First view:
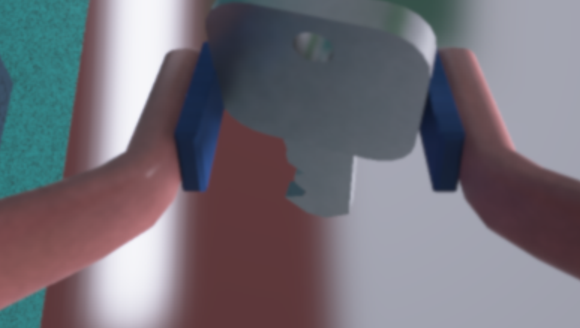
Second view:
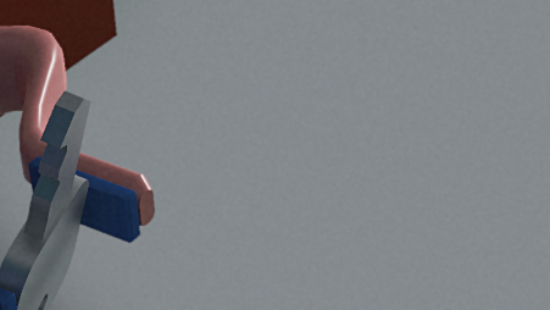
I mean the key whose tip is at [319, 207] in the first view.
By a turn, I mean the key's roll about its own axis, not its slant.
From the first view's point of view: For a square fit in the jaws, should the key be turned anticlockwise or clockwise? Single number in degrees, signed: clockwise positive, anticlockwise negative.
-16
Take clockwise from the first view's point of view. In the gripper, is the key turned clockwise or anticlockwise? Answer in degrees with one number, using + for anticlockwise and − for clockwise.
-16
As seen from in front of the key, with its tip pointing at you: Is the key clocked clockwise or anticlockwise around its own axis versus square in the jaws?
anticlockwise
